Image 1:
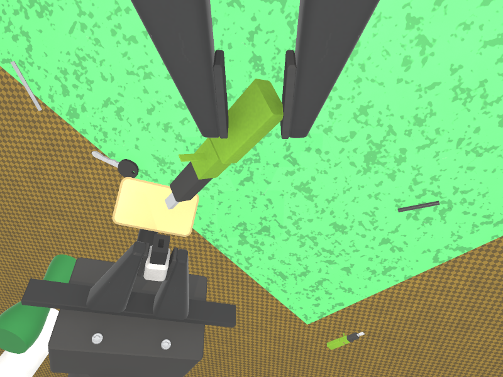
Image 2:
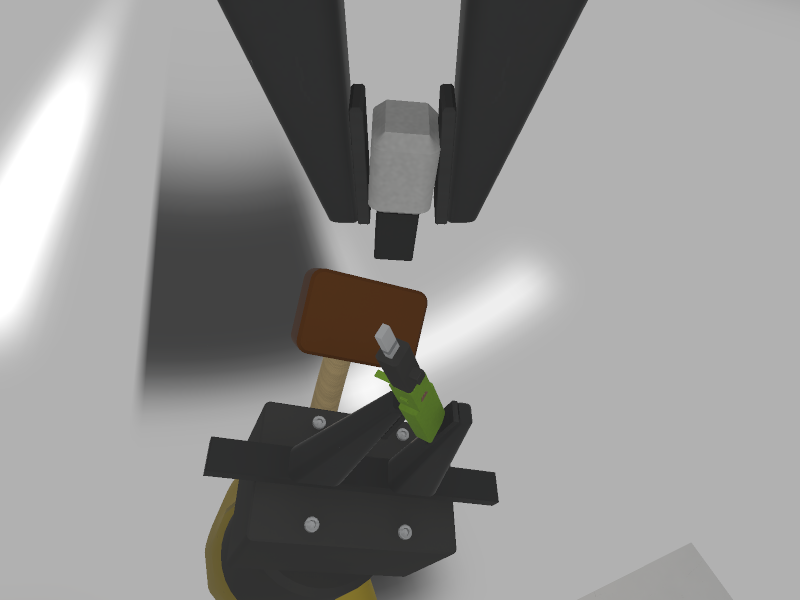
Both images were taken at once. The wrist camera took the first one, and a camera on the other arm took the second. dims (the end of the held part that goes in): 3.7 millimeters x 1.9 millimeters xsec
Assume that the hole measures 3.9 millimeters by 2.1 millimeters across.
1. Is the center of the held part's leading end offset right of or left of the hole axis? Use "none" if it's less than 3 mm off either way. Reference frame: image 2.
none

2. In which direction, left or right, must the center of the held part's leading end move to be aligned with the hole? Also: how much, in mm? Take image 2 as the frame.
0 mm

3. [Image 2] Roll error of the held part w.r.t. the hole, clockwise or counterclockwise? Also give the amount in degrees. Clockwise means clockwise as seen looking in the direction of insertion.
counterclockwise, 31.0°

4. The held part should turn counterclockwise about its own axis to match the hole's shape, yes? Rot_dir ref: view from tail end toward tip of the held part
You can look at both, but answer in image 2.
no

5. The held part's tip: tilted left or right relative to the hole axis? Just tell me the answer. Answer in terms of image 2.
left

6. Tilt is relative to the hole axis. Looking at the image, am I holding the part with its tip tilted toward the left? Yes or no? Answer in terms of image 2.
Yes

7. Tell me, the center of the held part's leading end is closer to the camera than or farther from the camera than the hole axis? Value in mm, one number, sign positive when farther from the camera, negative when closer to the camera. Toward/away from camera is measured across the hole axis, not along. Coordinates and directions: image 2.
3

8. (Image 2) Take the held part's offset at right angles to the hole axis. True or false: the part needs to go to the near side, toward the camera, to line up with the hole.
True

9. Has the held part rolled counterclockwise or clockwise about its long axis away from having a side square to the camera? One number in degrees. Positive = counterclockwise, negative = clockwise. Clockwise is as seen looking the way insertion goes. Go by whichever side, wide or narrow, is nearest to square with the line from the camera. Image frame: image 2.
-34.7

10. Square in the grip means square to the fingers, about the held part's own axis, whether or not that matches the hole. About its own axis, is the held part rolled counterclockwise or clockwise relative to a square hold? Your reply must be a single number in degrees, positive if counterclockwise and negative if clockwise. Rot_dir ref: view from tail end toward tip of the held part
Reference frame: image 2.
31.0

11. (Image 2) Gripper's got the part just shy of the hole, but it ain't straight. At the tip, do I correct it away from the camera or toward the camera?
Away

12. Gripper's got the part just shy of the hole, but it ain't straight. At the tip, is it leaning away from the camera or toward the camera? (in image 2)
Toward

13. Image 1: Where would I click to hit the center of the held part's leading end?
x=168, y=204

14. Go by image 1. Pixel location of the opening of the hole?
x=161, y=243

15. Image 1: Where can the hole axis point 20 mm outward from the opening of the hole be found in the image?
x=167, y=214

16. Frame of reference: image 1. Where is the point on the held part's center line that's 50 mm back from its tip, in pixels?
x=257, y=111

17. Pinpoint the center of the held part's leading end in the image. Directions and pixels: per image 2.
x=382, y=331

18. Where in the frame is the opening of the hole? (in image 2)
x=393, y=242

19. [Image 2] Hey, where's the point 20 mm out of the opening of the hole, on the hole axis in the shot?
x=385, y=314

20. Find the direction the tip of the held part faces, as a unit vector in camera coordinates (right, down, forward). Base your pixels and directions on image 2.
[-0.23, -0.54, -0.81]

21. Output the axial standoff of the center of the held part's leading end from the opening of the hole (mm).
30 mm

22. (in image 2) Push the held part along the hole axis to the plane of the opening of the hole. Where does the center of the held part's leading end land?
x=392, y=230

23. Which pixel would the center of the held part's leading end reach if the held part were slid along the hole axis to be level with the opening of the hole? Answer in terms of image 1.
x=159, y=249
